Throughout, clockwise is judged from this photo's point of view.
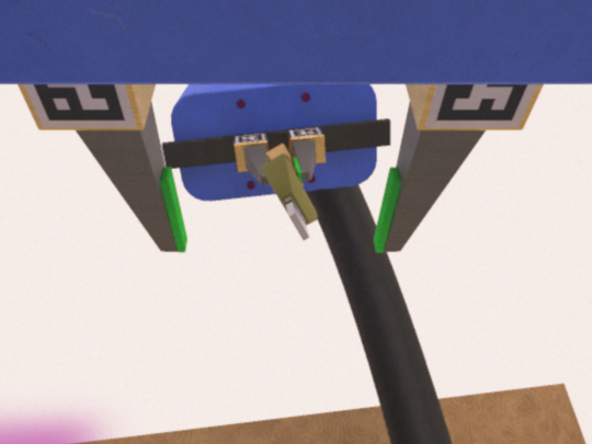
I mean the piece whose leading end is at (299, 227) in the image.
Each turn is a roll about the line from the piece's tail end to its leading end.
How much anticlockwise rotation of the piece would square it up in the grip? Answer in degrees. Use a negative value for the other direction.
-24
